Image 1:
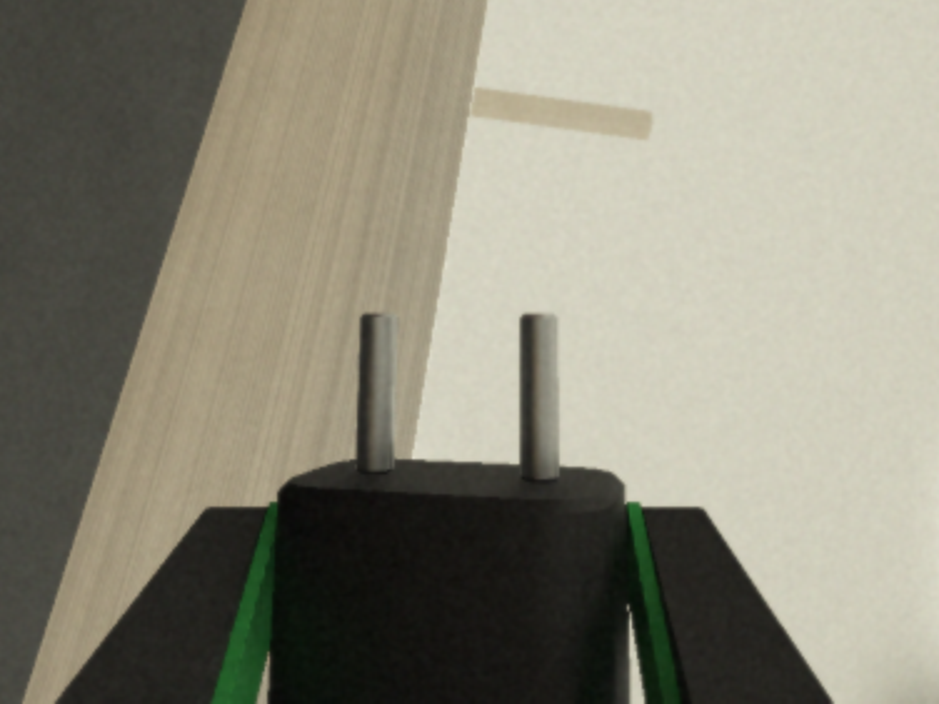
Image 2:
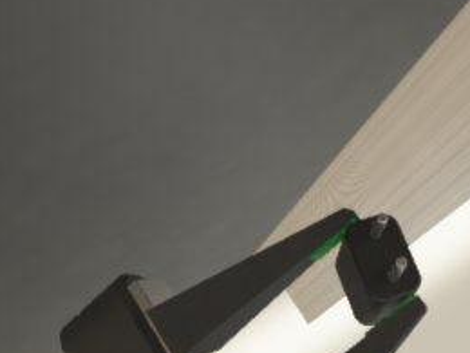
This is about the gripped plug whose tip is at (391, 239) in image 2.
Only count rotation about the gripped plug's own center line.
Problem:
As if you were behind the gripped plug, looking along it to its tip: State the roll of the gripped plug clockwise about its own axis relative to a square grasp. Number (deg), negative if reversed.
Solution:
-15.0
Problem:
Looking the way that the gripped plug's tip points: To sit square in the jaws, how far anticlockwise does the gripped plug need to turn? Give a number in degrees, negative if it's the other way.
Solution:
-15.0
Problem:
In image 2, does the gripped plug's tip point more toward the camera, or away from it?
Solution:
toward
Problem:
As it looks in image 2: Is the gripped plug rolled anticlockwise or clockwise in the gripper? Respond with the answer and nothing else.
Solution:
clockwise
